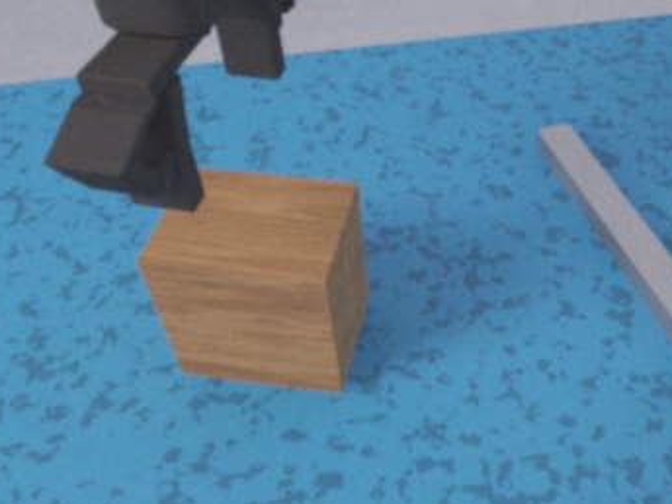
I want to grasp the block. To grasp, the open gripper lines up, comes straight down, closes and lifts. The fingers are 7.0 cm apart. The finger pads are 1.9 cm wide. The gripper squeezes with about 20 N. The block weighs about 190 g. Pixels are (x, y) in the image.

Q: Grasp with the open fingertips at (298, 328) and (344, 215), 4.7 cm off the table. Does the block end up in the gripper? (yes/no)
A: yes
